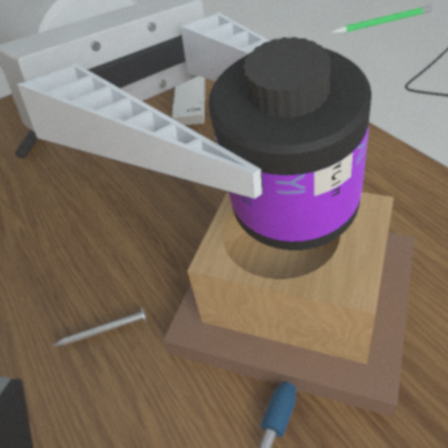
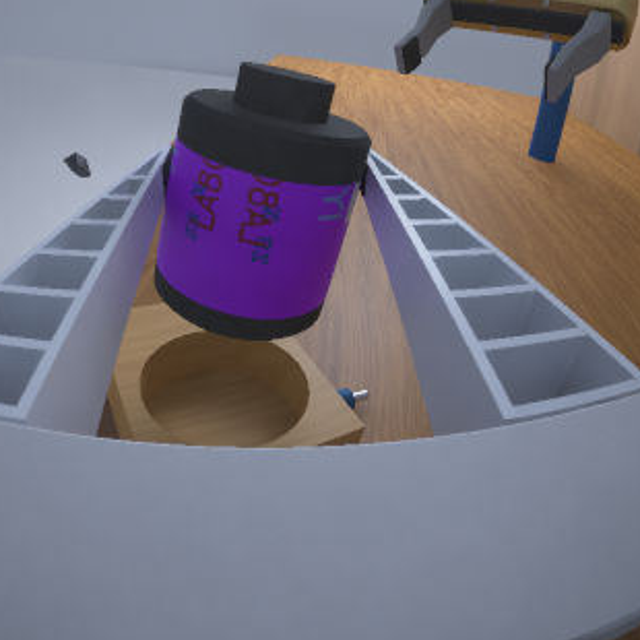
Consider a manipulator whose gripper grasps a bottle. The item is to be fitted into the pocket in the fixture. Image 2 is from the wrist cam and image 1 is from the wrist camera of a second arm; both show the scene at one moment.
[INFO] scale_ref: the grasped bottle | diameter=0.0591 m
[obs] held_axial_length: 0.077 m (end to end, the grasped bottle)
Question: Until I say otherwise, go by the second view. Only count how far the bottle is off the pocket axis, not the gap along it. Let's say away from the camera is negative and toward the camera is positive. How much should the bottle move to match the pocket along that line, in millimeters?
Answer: +12.2 mm
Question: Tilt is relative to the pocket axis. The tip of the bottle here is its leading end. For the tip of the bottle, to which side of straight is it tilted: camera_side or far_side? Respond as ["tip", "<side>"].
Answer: ["tip", "camera_side"]
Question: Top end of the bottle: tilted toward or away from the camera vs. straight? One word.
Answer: away
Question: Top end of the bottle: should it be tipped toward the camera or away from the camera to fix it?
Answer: toward
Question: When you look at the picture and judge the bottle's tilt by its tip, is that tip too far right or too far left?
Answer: The tip is too far left.
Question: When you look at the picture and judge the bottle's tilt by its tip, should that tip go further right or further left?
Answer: The tip should go further right.
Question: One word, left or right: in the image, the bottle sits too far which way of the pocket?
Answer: right
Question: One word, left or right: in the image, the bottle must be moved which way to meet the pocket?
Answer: left
